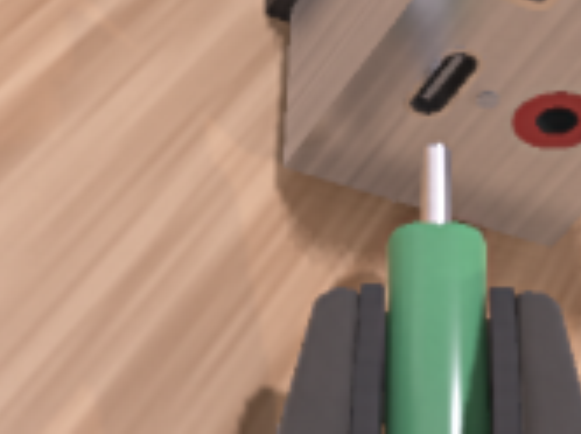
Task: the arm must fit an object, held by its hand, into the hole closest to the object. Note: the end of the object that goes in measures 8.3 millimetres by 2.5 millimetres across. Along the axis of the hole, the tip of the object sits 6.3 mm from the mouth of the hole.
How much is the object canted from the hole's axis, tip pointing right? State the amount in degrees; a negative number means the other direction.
+2

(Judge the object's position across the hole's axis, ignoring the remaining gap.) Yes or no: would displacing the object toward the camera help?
Yes

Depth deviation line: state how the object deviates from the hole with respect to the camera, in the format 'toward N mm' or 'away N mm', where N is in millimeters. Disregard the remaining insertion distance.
away 2.7 mm

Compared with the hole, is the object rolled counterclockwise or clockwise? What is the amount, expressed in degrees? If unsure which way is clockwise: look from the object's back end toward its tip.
28° counterclockwise

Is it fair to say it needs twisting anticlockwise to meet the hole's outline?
No

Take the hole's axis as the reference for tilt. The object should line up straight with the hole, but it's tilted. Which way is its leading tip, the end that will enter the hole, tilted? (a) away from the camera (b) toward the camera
b

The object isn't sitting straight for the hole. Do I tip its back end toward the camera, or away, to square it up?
Toward

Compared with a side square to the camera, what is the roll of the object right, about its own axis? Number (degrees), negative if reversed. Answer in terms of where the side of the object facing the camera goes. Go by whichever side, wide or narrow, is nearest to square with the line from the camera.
0

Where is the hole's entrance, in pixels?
x=443, y=83

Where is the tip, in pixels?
x=436, y=164

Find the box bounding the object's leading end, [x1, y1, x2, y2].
[421, 142, 451, 185]

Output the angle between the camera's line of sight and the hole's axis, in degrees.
52

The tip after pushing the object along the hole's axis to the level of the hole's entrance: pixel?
x=434, y=103
